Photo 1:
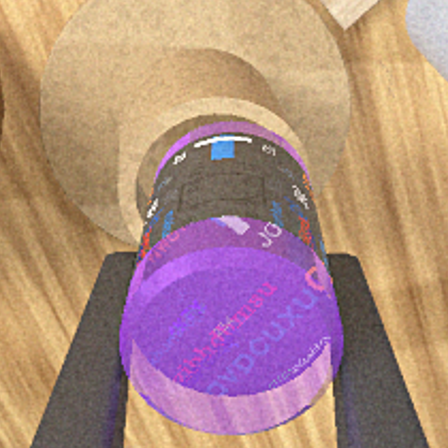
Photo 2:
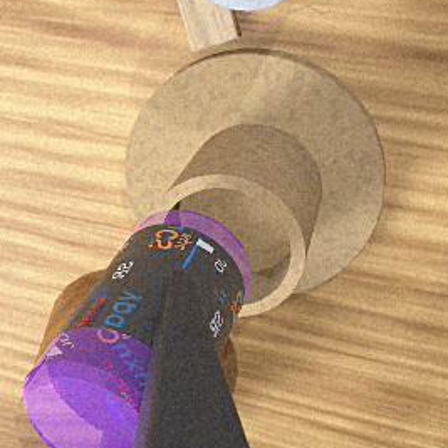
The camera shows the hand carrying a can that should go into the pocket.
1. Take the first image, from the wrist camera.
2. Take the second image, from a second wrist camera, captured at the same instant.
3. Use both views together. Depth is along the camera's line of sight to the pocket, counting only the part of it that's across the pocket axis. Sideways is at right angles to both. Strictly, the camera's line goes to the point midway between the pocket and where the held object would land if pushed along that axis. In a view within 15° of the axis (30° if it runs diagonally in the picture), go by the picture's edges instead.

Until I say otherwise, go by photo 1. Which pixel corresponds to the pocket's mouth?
(215, 190)
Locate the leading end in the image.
(232, 192)
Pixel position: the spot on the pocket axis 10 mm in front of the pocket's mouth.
(220, 209)
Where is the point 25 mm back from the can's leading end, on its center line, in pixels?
(231, 248)
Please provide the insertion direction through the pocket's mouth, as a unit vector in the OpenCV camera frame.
[-0.11, -0.42, 0.90]
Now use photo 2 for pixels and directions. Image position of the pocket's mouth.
(223, 250)
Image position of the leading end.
(191, 260)
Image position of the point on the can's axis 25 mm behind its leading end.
(155, 322)
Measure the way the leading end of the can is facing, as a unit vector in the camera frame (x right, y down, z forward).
[0.38, -0.59, 0.71]
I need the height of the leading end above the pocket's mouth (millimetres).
15
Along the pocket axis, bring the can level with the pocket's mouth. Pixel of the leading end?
(206, 234)
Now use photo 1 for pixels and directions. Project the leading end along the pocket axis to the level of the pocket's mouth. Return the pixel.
(224, 164)
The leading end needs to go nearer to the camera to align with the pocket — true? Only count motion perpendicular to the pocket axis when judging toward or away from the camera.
no
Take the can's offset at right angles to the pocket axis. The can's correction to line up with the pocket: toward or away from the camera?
Away
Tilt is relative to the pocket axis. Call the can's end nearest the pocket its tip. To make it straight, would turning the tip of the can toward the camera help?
Yes
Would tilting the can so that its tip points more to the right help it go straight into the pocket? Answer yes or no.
no
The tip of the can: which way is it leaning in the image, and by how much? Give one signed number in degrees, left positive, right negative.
-6.6°
